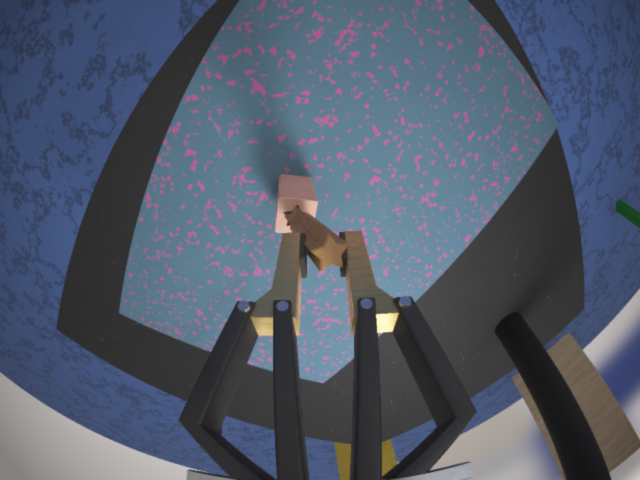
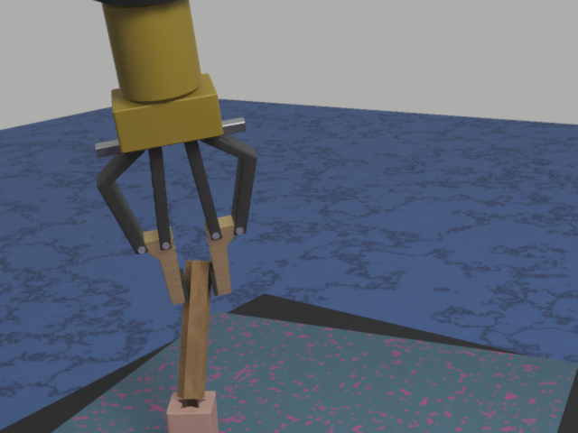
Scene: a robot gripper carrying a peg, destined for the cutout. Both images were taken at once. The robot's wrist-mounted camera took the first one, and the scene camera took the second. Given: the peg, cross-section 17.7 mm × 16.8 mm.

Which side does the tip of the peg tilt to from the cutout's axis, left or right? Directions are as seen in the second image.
Left

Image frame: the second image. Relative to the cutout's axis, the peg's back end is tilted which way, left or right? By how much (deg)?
Right, 8.5°

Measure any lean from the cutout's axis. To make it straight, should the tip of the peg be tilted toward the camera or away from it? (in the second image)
The tip should be tilted 16.9° away from the camera.

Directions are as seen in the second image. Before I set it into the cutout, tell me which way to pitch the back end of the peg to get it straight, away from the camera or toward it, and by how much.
Toward the camera by 16.9°

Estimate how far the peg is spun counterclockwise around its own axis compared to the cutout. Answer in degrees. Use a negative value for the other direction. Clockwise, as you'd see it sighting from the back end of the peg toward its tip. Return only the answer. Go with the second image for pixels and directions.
12.0

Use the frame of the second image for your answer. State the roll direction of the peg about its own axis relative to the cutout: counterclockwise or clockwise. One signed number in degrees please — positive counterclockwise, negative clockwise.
12.0
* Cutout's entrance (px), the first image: (295, 217)
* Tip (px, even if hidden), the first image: (296, 217)
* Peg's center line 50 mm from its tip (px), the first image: (311, 233)
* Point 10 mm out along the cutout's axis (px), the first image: (296, 223)
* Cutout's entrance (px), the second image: (191, 402)
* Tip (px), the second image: (191, 398)
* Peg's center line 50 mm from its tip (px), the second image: (196, 320)
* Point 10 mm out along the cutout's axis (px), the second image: (190, 388)
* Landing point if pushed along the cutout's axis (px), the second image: (191, 401)
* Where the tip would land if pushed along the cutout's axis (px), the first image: (295, 216)

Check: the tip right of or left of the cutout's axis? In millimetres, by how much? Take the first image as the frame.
0 mm
